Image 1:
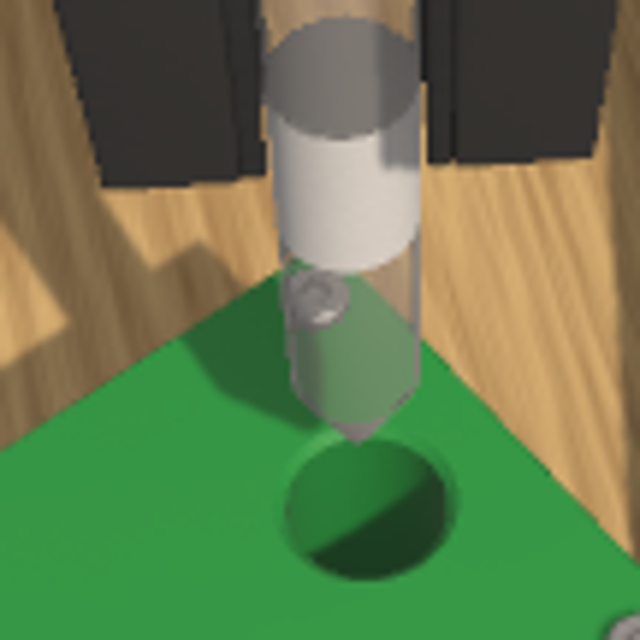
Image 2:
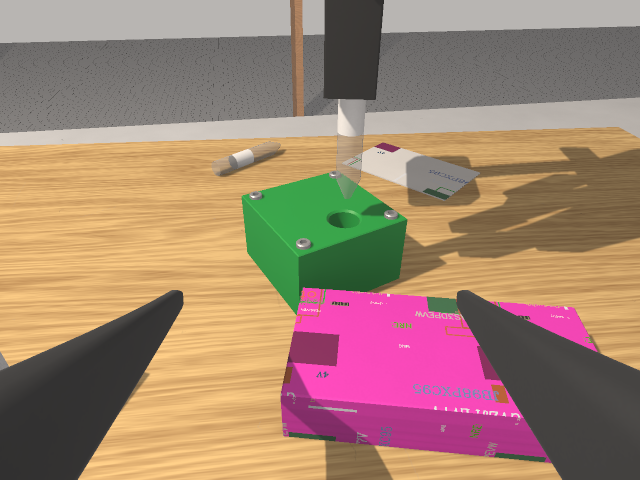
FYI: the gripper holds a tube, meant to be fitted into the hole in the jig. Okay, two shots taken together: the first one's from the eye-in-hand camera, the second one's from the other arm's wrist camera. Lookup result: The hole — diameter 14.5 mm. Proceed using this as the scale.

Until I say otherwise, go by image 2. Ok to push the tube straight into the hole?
Yes. It's lined up and straight, so slide it straight in.
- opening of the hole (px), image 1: (365, 501)
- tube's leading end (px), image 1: (358, 429)
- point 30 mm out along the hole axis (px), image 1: (356, 310)
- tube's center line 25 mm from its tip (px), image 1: (350, 257)
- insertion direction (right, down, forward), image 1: [0.09, 0.41, 0.91]
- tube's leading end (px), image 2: (347, 197)
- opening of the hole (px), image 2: (344, 218)
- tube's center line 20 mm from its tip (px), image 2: (349, 155)
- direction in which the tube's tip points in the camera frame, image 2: [-0.01, 0.82, 0.57]
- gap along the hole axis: 10.7 mm
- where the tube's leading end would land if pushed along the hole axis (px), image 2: (346, 218)
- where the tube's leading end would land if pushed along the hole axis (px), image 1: (361, 492)
